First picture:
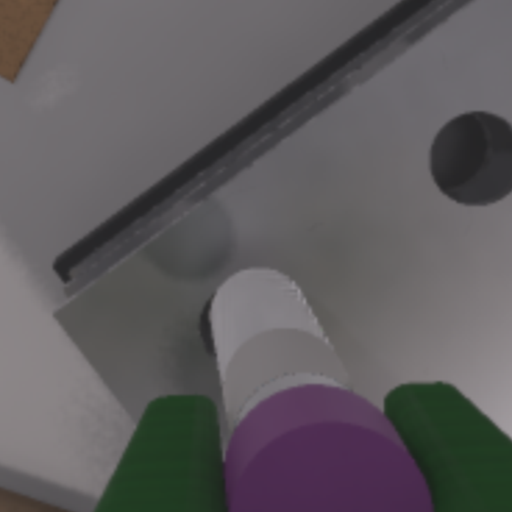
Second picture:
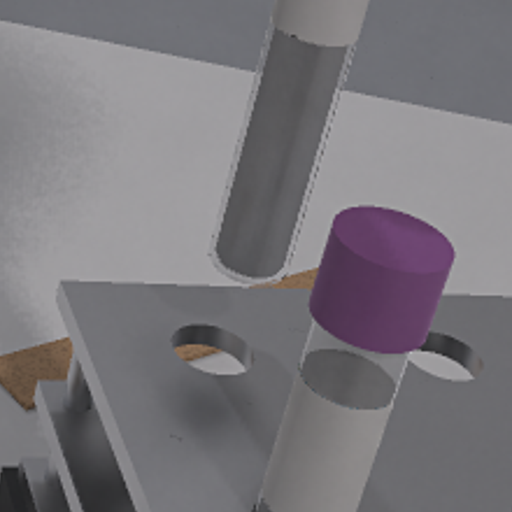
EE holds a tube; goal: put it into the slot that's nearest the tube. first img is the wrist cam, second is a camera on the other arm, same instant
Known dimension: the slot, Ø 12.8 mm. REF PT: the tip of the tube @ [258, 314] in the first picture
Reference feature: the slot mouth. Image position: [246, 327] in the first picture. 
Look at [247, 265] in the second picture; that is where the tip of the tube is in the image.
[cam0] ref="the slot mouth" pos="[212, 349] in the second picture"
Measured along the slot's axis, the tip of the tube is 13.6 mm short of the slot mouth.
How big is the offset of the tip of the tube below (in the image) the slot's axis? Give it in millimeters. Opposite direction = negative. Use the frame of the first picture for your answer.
-4
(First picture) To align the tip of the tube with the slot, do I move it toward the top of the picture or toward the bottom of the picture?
Down
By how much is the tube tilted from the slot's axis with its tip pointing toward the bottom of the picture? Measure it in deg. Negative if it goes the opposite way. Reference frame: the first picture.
0.0
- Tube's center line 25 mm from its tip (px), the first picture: [273, 356]
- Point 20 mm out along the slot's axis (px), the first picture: [255, 358]
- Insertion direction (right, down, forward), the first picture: [0.05, -0.11, 0.99]
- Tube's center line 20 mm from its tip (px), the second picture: [279, 151]
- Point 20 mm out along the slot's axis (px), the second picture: [243, 239]
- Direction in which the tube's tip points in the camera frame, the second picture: [-0.15, 0.88, 0.46]
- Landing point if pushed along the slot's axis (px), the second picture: [226, 338]
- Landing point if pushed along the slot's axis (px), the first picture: [252, 296]
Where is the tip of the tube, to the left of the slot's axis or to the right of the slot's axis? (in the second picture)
Right
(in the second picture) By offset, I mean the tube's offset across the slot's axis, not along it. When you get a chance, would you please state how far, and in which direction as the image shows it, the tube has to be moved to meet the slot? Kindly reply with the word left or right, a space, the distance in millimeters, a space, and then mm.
left 2 mm
